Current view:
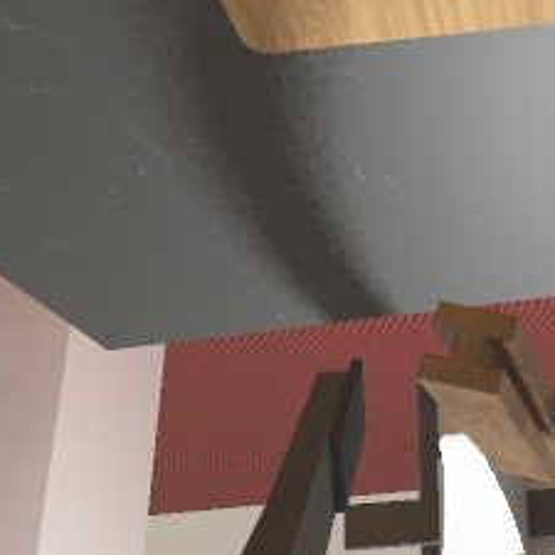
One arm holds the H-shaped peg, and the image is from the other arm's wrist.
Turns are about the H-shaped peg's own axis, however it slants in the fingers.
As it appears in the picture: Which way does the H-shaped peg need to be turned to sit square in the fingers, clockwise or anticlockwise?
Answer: Anticlockwise
